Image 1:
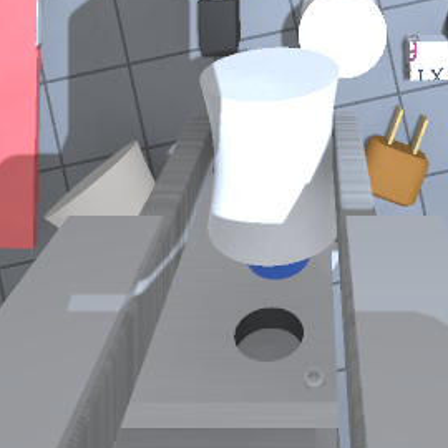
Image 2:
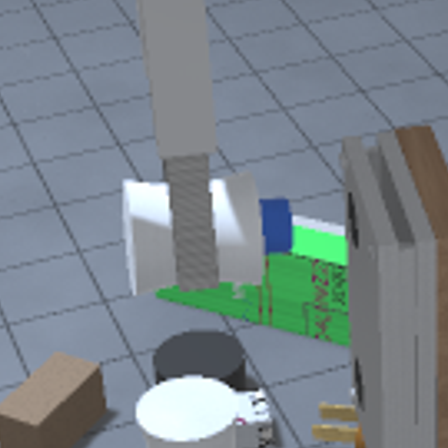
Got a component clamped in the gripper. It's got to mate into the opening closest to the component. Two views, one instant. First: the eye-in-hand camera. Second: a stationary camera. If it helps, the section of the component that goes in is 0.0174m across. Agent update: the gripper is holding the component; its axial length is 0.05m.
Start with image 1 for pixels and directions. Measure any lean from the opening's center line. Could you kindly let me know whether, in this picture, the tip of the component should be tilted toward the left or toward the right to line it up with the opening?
The tip should be tilted toward the left.
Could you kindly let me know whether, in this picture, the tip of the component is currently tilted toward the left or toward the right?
The tip is tilted toward the right.
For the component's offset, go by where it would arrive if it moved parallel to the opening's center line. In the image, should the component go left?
Yes
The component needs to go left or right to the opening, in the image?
Left
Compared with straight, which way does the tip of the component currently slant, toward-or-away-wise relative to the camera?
Away from the camera
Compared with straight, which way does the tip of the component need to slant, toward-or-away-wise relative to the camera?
Toward the camera
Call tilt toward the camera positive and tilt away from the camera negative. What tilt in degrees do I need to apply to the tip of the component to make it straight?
+3°
